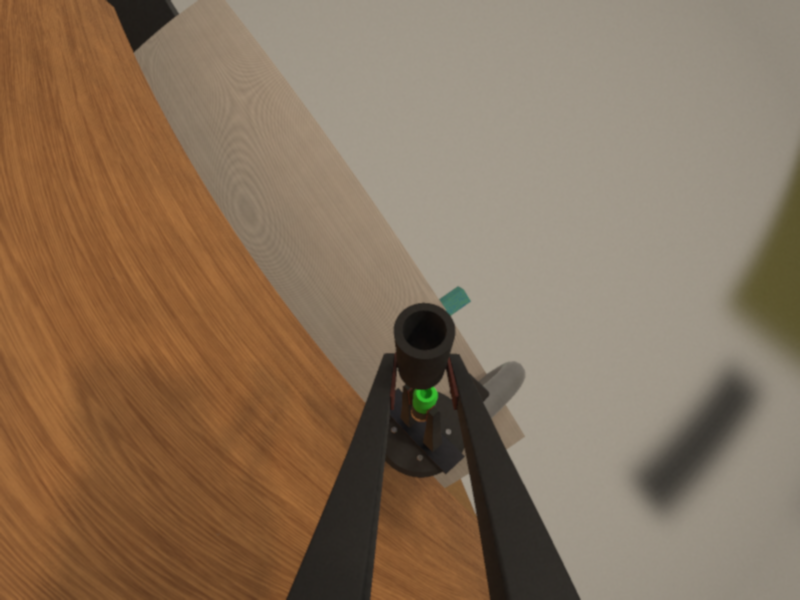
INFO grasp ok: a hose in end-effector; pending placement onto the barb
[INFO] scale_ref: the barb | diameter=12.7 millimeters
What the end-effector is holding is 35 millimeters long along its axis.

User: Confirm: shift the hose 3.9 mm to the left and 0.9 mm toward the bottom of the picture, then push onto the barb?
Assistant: No. That move goes the wrong way. Shift the hose 3.9 mm to the right and 0.9 mm toward the bottom of the picture. Then push it straight on.
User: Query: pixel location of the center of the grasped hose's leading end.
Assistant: [421, 367]
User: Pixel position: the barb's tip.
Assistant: [426, 392]
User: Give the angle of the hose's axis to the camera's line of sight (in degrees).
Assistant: 19 degrees
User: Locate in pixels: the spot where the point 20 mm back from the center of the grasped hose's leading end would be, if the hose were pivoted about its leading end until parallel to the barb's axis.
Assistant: [423, 349]
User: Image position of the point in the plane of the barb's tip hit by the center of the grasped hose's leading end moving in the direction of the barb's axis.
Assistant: [418, 391]
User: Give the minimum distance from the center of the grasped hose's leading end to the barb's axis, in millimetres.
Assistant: 4.0 mm
